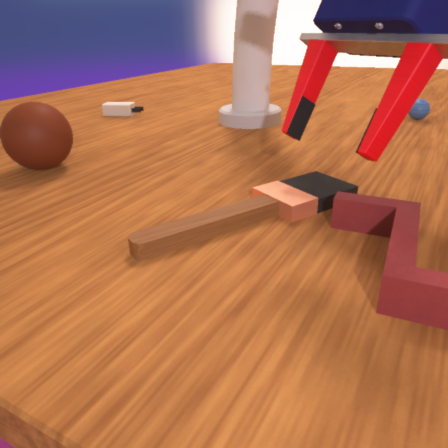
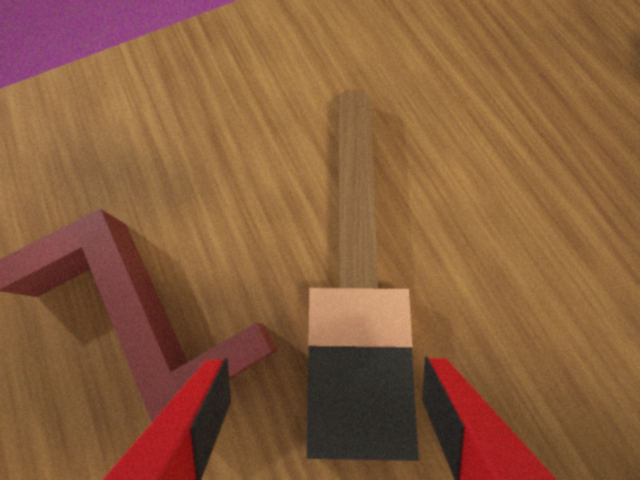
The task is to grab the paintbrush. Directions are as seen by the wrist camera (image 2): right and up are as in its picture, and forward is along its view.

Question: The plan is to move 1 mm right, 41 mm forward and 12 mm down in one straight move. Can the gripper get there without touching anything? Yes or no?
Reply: No
